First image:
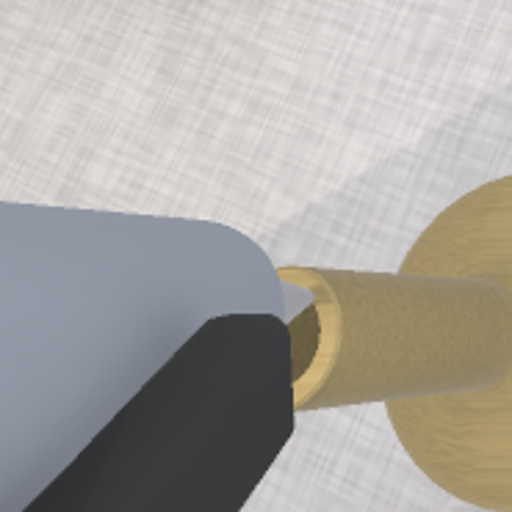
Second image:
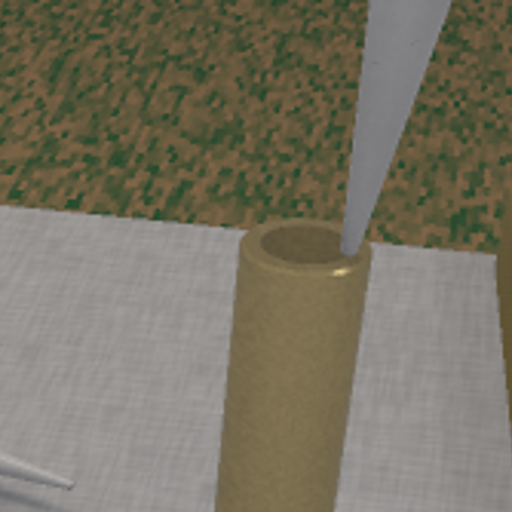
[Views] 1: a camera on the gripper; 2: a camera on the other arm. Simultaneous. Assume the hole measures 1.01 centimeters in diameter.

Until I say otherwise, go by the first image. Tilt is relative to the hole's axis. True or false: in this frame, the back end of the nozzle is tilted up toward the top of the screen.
False

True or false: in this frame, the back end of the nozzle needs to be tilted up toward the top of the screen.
True

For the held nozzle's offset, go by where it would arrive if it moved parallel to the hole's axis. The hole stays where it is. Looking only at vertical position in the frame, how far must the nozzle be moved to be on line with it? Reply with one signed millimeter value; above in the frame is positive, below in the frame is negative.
-4 mm

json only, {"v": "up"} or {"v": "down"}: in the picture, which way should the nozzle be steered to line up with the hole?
{"v": "down"}

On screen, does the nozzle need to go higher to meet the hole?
No

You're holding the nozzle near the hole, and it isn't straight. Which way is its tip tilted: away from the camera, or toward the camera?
away

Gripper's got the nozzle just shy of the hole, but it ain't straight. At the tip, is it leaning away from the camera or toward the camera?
Away

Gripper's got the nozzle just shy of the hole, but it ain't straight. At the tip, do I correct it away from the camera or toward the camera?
Toward

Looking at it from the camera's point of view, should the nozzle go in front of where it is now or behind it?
behind

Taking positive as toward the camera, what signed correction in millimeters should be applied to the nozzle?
-3 mm

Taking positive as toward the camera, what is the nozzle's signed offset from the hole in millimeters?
+3 mm
